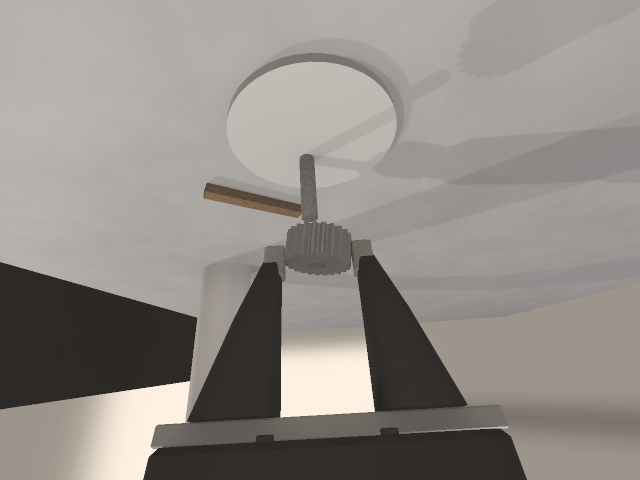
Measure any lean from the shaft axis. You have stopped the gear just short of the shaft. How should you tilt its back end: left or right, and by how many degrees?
Right, 7°

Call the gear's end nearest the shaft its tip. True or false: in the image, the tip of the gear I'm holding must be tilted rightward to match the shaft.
False

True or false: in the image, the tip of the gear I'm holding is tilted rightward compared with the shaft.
True

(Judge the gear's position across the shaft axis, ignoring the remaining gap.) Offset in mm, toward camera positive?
3 mm

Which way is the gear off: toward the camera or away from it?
Toward the camera, 3 mm.

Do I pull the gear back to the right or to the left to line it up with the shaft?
left
